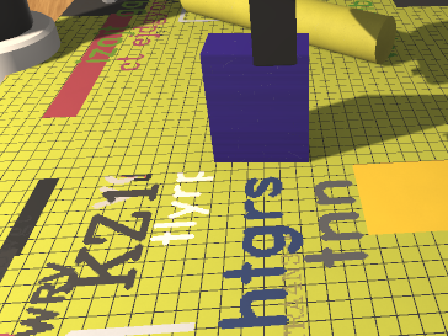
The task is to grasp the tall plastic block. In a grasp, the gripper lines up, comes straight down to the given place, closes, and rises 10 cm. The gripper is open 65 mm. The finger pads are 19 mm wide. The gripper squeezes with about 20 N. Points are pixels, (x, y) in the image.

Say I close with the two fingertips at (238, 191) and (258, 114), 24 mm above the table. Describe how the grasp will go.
A finger hits the tall plastic block on the way in.
